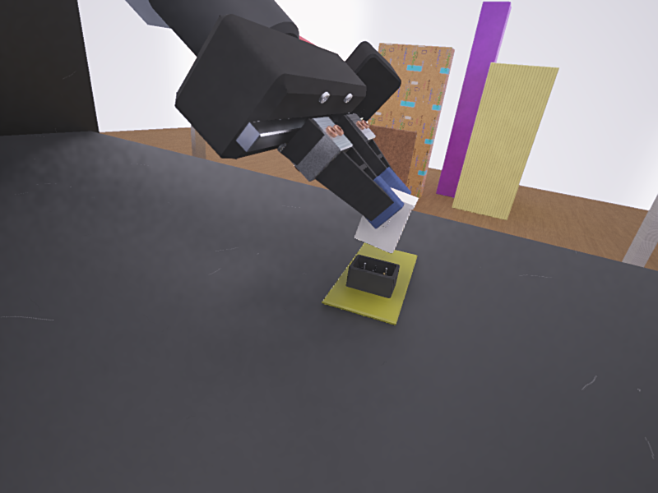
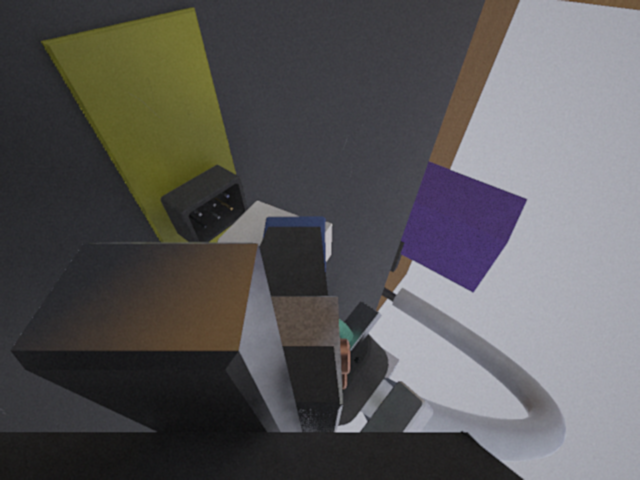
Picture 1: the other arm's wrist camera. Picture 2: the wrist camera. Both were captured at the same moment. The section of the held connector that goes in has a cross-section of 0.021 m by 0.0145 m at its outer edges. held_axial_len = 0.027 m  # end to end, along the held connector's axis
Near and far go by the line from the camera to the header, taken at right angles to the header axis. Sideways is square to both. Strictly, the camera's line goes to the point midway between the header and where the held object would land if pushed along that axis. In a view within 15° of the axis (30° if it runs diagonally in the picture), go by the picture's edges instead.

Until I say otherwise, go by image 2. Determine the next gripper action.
Swing the held connector's tail end 9 deg toward the bottom of the picture and 4 deg toward the viewer, pivoting on its leading end. Shift the held connector 2 mm toward the top of the picture and 1 mm away from the viewer. Then slide it straight in.
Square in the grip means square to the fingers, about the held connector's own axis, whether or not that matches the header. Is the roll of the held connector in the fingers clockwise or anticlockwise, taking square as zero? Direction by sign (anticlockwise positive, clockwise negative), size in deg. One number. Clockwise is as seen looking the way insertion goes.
0
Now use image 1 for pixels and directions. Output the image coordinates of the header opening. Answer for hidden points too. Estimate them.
[374, 265]
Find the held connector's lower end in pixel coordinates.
[375, 241]
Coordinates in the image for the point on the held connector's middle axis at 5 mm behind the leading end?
[379, 232]
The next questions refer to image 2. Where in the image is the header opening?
[219, 213]
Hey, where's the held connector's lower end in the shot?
[242, 234]
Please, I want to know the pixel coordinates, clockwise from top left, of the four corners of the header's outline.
[187, 214], [238, 181], [245, 212], [200, 244]
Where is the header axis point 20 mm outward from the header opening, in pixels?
[259, 239]
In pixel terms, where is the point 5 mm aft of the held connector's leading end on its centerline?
[255, 239]
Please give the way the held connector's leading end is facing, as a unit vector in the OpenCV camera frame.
[-0.88, -0.34, 0.32]
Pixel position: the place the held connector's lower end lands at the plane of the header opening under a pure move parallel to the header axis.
[215, 216]
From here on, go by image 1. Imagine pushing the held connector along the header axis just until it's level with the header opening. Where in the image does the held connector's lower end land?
[371, 264]
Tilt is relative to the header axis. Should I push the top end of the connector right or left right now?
Left
